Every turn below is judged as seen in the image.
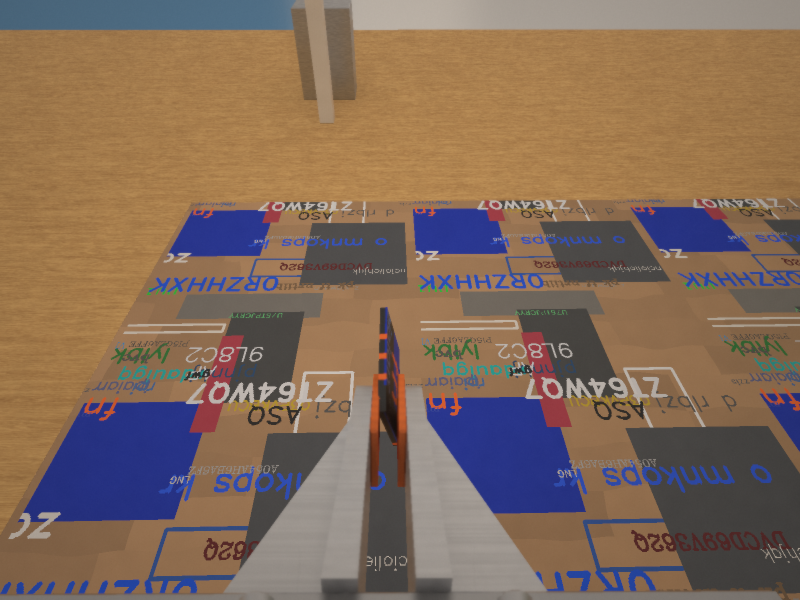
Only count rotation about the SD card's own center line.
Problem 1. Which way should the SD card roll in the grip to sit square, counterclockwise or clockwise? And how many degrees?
10° clockwise
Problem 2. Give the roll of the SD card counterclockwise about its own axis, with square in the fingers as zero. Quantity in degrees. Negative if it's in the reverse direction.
10
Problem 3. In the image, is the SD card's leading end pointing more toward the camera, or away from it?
Away
